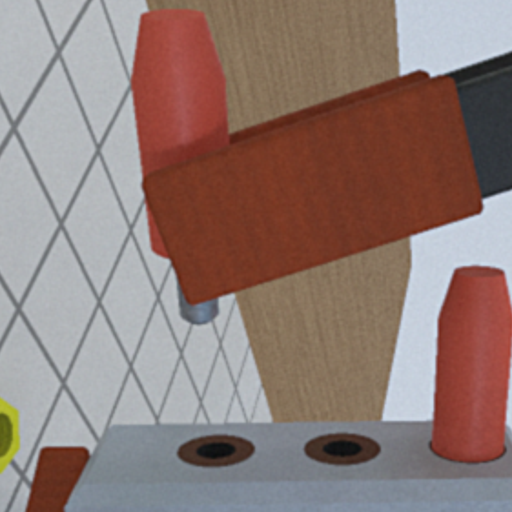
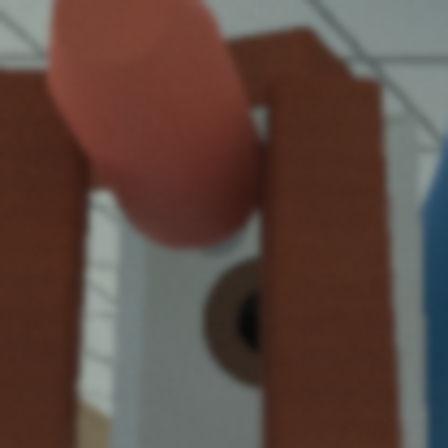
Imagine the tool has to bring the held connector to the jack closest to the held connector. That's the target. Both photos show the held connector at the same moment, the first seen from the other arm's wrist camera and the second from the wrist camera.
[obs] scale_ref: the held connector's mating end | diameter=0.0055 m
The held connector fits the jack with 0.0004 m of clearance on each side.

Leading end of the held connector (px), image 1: x=200, y=318
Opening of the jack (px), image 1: x=216, y=450
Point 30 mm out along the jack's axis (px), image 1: x=204, y=258
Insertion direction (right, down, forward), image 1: [0.00, 0.91, 0.41]
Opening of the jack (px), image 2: x=272, y=321
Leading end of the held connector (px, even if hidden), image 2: x=216, y=226
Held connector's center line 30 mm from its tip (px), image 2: x=140, y=68
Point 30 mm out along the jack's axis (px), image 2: x=293, y=201
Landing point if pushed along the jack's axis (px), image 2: x=209, y=314
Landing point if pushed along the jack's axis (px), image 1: x=209, y=465
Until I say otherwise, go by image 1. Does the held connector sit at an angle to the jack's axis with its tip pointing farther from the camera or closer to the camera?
Farther
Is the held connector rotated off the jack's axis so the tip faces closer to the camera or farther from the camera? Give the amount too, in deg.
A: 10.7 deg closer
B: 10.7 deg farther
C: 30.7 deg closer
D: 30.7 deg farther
B
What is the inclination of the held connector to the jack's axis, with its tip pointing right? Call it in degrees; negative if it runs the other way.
1.3
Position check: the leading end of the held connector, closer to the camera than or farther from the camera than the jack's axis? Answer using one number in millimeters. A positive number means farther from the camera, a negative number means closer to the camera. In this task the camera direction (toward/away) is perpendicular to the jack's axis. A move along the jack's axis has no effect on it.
-5.3
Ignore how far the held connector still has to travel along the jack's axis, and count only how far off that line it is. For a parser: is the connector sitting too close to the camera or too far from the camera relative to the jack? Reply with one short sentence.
It is too close to the camera.
